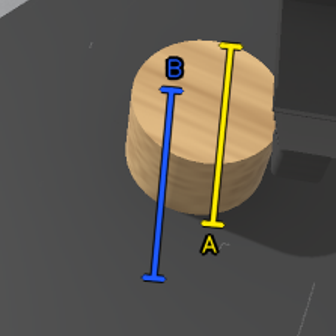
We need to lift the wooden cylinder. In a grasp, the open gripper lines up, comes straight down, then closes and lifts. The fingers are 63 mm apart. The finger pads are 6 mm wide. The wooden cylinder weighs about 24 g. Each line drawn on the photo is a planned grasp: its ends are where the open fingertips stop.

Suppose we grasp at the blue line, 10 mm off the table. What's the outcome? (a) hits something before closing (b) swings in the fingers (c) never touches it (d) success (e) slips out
a
